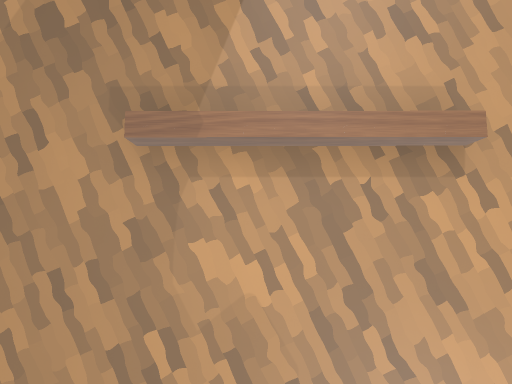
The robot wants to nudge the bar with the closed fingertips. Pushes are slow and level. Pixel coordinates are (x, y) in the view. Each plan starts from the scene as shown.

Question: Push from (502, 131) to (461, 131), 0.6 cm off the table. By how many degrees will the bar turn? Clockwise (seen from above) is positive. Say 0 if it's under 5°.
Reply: 0

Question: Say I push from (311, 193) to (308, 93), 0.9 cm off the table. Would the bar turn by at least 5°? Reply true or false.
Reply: true

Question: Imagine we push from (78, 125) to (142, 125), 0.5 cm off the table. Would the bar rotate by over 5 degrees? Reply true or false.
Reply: false
